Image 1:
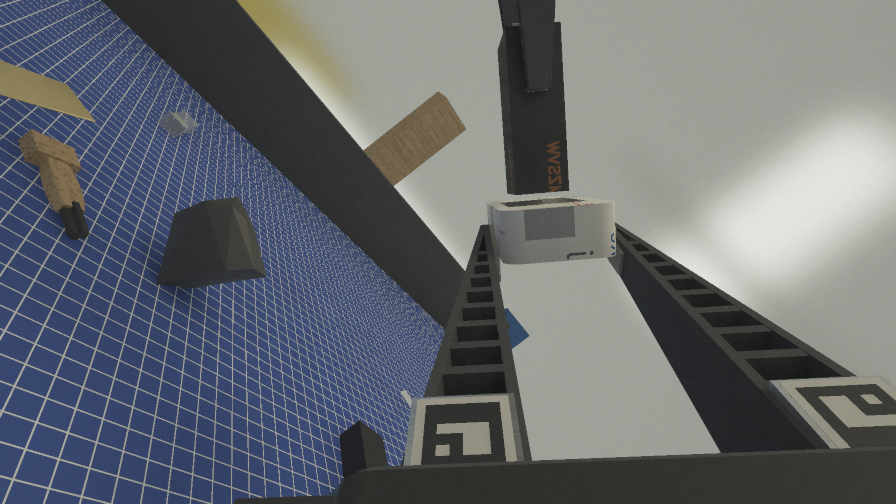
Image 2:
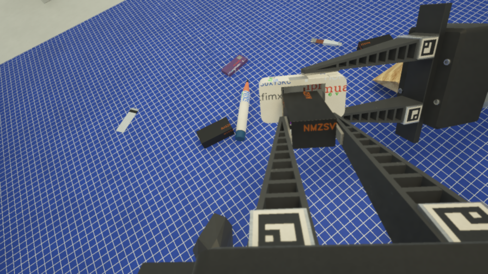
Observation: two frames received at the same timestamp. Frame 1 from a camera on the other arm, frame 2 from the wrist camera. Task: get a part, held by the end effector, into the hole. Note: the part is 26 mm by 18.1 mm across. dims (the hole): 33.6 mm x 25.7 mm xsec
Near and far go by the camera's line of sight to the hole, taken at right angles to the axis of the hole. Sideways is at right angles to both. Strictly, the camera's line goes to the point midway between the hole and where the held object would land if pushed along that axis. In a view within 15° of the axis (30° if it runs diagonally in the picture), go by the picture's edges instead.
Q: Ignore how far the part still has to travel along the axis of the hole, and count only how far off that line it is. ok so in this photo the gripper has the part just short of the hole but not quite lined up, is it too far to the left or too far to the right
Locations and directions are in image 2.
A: too far to the left
